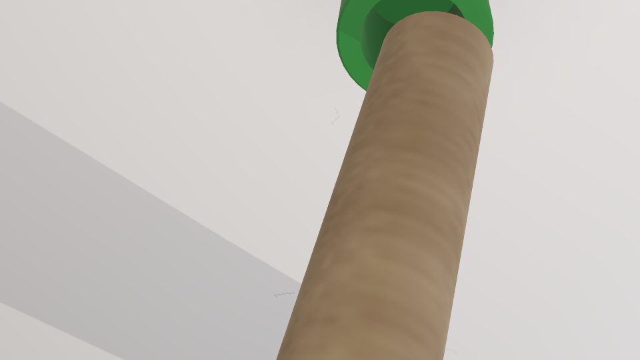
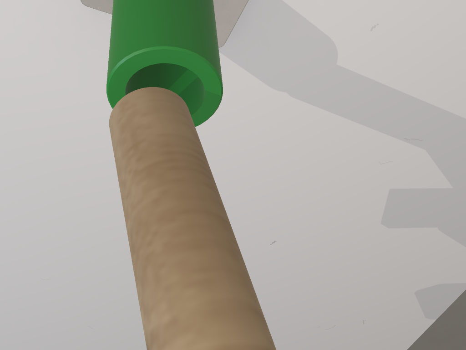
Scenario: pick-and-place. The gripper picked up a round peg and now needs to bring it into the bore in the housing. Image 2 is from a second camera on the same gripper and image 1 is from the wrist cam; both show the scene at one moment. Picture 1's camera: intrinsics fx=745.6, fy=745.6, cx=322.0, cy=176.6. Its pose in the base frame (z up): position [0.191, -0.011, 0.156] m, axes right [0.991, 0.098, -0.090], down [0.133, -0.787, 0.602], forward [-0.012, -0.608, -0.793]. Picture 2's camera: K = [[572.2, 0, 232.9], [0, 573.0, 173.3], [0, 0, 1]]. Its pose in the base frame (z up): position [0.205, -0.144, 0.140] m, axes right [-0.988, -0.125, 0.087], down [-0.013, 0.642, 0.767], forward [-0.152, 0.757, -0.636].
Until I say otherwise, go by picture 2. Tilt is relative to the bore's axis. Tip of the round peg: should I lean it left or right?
Right.
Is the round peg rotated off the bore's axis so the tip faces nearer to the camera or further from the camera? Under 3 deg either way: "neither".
Further
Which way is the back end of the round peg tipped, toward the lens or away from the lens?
Toward the lens
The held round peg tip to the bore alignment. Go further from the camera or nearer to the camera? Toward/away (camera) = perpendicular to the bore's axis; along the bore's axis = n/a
Nearer
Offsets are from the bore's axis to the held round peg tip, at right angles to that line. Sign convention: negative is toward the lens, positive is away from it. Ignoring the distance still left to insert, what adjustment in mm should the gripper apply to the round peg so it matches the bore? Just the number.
-1
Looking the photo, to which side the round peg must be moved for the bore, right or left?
Right
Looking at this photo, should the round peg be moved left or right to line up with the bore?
It should be moved right.
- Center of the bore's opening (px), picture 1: (414, 39)
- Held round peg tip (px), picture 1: (436, 58)
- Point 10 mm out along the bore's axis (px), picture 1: (414, 71)
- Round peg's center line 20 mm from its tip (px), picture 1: (412, 154)
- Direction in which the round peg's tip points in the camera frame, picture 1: [0.25, -0.71, 0.65]
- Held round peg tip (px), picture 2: (150, 122)
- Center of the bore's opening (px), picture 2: (165, 94)
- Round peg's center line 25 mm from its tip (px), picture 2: (172, 205)
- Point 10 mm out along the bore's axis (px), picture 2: (166, 128)
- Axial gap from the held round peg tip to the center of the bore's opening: 7 mm
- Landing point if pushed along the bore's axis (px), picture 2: (150, 97)
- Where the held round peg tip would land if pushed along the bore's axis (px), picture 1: (435, 36)
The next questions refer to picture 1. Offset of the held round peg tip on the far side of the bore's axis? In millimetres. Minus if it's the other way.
0
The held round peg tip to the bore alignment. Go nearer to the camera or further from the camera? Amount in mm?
0 mm
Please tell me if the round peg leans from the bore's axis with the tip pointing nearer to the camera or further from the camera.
Nearer
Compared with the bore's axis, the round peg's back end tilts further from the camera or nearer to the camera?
Further
